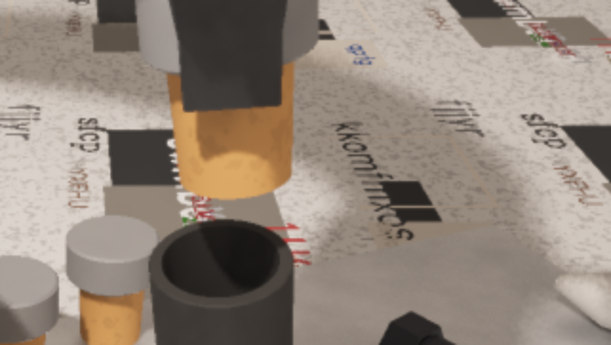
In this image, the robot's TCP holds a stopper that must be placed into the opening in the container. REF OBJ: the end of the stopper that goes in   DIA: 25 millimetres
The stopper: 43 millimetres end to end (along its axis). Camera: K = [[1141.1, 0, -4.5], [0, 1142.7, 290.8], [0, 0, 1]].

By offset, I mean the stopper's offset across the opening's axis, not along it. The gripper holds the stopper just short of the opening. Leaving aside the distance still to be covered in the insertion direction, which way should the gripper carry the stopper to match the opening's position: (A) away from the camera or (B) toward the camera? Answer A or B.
B

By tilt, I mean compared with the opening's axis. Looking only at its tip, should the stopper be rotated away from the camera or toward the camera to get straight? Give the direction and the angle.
Away from the camera, 10°

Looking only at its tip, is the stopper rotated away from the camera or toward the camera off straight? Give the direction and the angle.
Toward the camera, 10°

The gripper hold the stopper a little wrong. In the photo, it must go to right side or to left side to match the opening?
Left side
